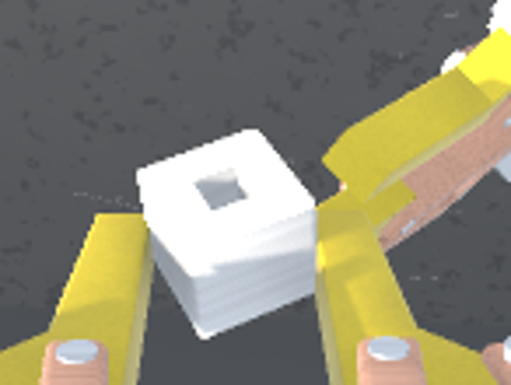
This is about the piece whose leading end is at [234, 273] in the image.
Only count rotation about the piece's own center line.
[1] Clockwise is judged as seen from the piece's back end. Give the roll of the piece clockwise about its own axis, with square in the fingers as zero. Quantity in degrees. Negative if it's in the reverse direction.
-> -25.1
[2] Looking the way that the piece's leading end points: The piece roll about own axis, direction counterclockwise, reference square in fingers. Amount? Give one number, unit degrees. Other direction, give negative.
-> 25.1
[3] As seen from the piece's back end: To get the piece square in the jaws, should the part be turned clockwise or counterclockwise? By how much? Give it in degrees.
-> clockwise, 25.1°
